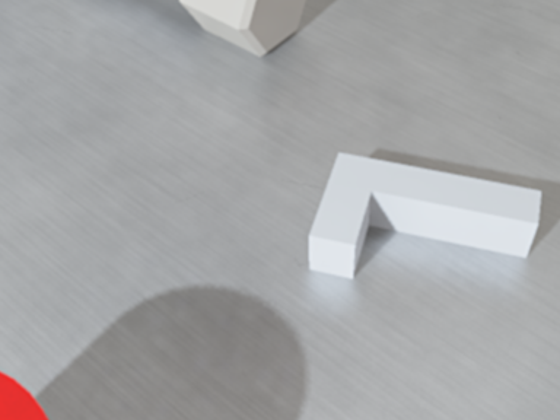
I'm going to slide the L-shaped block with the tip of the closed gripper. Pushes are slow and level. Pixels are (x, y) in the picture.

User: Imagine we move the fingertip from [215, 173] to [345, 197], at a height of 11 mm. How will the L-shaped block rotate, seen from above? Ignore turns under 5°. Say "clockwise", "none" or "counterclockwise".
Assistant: none
